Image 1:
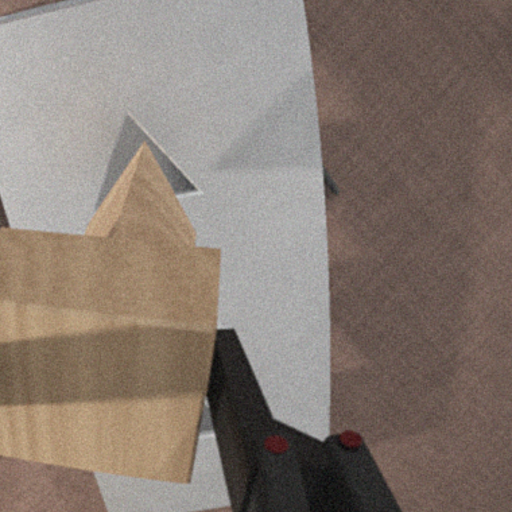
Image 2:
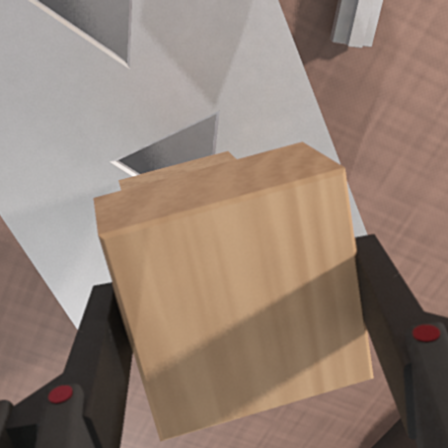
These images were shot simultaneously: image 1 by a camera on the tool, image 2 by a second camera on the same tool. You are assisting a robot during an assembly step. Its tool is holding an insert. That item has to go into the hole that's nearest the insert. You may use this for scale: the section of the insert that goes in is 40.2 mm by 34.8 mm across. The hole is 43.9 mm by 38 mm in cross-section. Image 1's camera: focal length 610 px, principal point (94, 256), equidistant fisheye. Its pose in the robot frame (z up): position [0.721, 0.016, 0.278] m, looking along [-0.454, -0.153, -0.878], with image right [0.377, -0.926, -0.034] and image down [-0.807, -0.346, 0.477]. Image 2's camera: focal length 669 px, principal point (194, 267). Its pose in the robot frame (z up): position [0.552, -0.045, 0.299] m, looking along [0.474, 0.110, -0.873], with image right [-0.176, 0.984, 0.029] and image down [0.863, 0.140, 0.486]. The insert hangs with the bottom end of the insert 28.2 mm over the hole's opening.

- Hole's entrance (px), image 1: (140, 173)
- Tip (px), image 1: (143, 200)
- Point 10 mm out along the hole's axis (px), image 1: (141, 183)
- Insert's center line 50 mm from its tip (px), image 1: (120, 281)
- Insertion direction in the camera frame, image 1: [0.03, -0.48, 0.88]
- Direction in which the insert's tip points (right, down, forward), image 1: [0.20, -0.55, 0.81]
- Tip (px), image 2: (180, 196)
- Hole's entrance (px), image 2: (179, 166)
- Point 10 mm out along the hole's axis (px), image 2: (179, 176)
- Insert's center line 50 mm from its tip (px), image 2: (207, 242)
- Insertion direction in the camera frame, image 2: [-0.03, -0.49, 0.87]
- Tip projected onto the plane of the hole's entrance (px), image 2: (180, 168)
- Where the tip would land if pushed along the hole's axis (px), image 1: (140, 172)
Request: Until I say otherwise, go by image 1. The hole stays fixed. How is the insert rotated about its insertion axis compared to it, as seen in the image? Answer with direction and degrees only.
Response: clockwise 13 degrees
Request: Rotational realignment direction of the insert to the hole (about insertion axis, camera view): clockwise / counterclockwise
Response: counterclockwise
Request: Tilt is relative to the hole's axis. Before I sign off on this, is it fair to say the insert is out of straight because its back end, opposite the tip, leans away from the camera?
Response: Yes
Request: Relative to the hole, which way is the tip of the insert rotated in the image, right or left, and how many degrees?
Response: Right, 10 degrees
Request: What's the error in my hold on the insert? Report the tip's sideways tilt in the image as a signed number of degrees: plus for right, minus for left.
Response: 10°
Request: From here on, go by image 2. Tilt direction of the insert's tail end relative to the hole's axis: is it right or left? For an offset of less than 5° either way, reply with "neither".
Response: Right
